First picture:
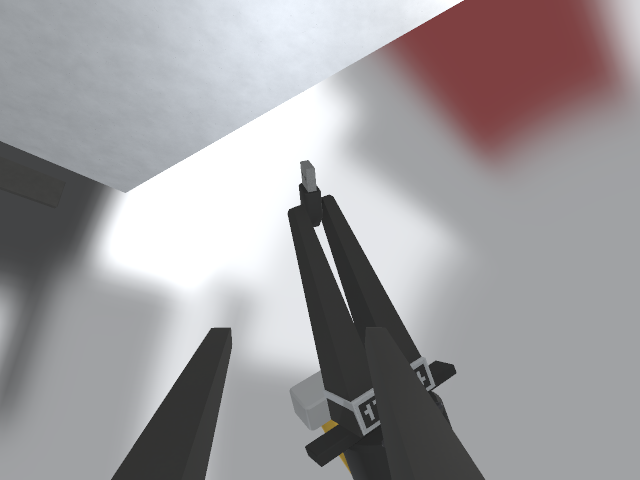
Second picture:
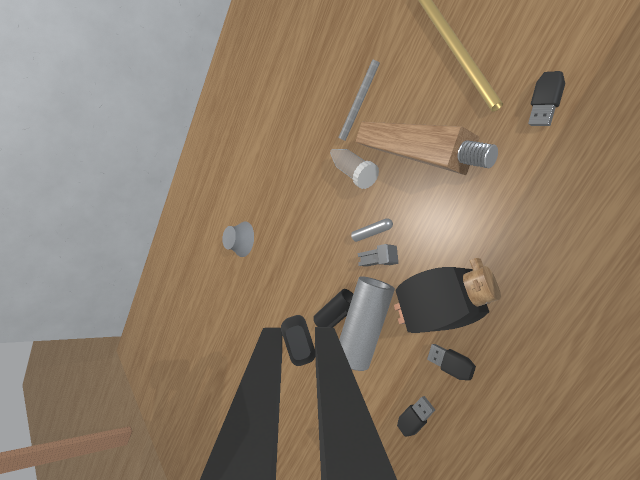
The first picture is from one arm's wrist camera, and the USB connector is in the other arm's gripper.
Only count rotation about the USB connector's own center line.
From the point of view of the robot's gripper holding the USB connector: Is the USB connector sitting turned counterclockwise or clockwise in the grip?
counterclockwise
